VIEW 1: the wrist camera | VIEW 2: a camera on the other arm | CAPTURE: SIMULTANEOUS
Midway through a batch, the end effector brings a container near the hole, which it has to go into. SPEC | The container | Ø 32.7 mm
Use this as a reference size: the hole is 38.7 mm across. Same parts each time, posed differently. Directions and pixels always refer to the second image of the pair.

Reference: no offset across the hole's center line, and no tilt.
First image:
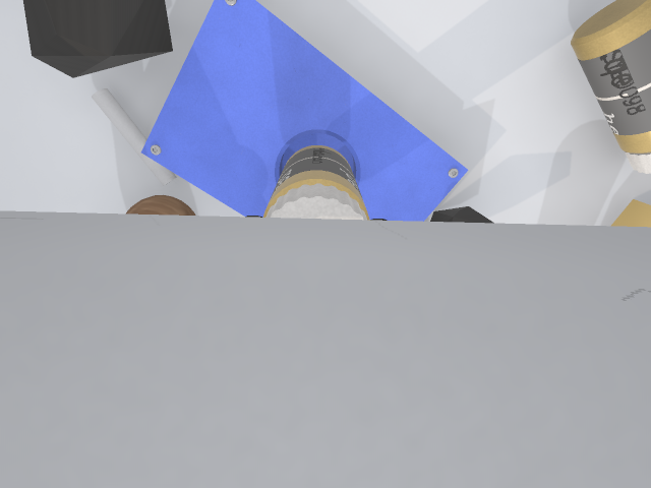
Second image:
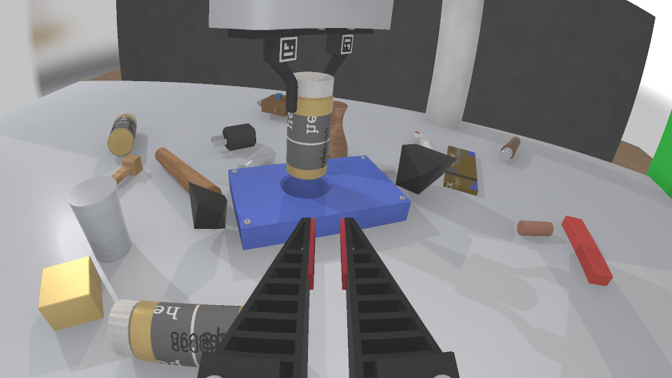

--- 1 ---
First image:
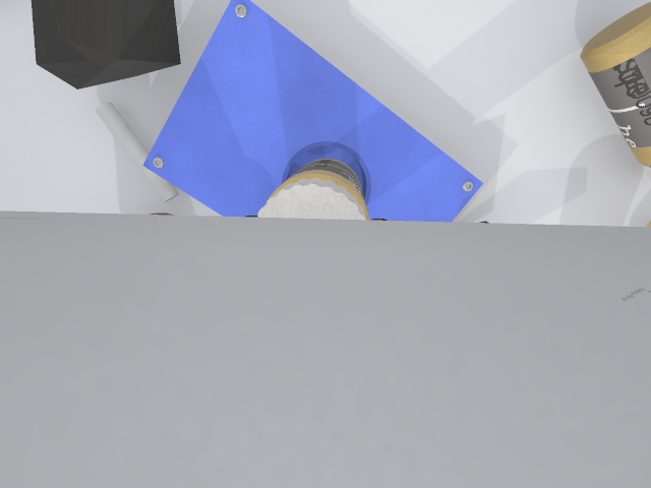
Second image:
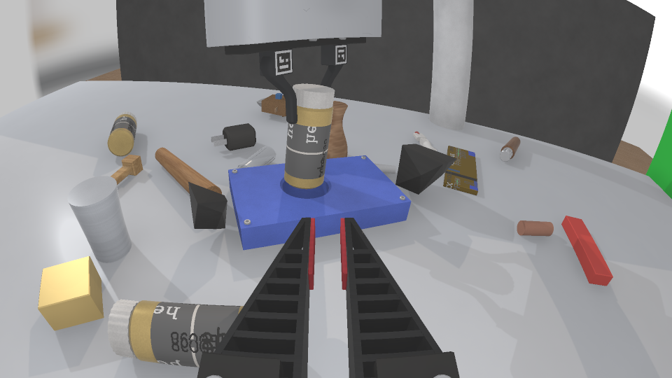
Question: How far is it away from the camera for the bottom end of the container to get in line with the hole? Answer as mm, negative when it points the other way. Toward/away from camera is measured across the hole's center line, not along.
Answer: -1
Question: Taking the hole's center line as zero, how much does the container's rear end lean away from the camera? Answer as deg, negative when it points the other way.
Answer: 3
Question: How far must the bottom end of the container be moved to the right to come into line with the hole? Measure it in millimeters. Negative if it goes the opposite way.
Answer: 2
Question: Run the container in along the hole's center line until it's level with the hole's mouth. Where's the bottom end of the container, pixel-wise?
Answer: [303, 183]

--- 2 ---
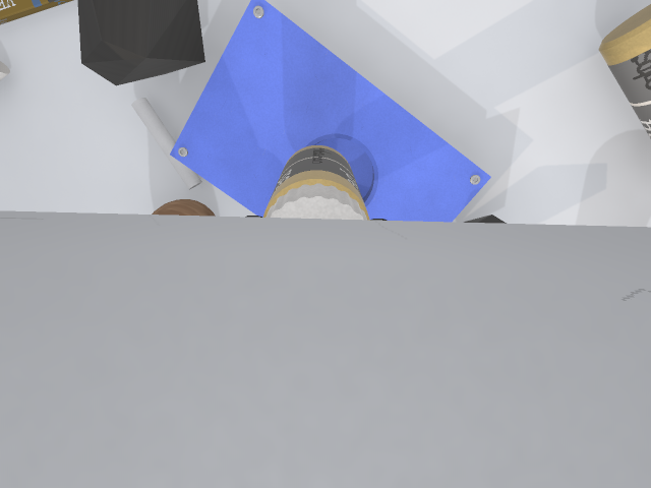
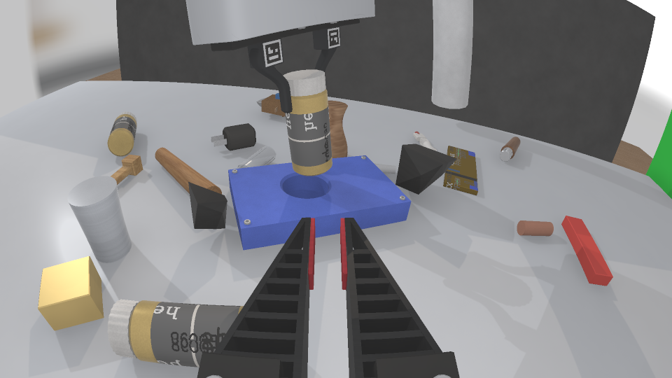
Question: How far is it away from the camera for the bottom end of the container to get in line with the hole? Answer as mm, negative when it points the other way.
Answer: -6
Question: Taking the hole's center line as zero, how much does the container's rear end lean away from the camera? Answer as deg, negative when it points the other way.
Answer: -1
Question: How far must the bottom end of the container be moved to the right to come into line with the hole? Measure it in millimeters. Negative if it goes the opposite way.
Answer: -5
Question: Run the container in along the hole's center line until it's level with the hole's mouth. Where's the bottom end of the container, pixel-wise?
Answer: [311, 181]

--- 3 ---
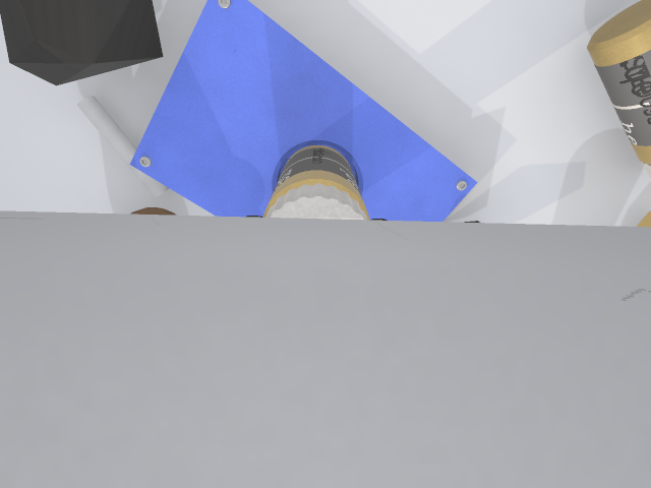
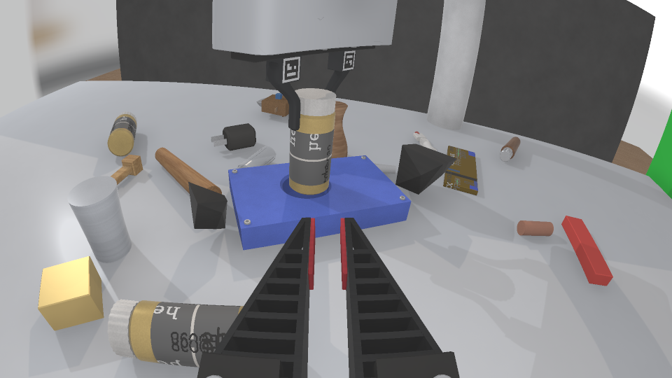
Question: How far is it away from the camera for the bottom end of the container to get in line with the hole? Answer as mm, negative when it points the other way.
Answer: 2
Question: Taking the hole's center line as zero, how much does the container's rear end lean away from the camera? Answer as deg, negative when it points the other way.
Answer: 0
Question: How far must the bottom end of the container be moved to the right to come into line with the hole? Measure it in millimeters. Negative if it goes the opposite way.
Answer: -3
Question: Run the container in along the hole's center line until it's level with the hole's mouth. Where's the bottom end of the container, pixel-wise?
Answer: [308, 185]

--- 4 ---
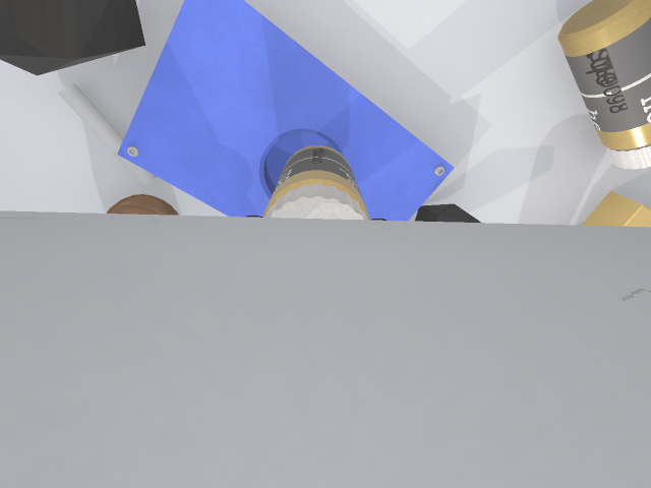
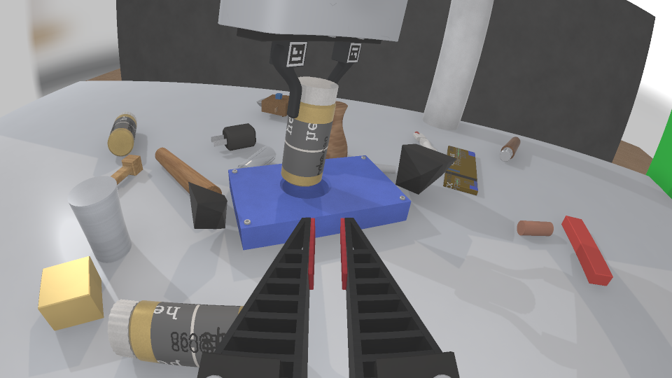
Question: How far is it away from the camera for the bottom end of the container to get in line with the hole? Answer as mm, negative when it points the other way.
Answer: 5
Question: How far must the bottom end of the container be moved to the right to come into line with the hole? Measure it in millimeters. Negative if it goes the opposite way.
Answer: 4
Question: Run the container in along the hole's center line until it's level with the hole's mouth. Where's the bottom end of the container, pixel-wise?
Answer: [300, 187]

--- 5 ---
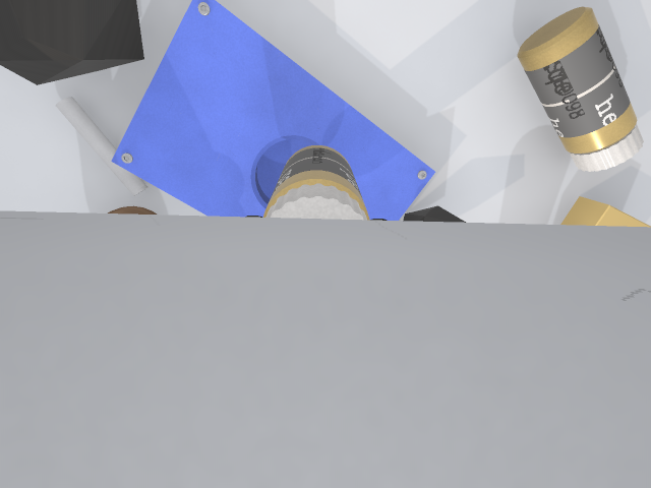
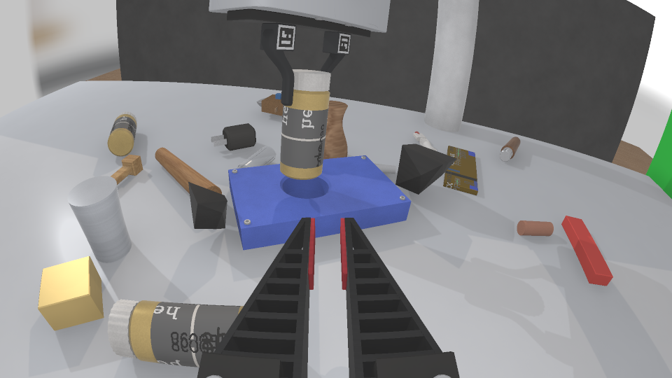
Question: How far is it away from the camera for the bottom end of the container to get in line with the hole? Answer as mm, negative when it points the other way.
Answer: 10
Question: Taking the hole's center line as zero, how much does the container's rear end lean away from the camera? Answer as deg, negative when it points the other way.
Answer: 7
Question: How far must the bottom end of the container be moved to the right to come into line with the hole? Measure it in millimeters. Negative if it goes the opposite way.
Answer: 4
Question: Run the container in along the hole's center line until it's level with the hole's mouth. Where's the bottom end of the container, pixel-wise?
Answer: [300, 190]
